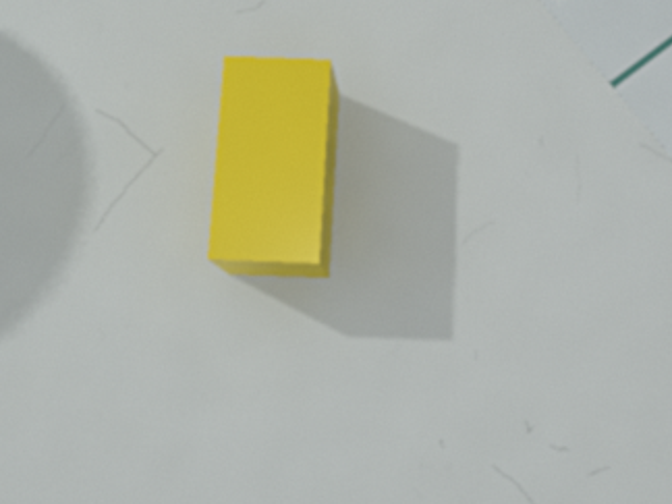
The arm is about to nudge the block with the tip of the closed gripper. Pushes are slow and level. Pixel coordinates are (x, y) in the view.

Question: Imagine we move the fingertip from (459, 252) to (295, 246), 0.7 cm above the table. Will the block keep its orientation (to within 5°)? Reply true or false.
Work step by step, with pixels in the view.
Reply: In the view, it goes mostly left.
The center of mass is at (278, 170). Projected to the push's height, it's at (281, 175).
The push's line passes below the center of mass.
Pushing left, below the center of mass, turns it clockwise.
Answer: false
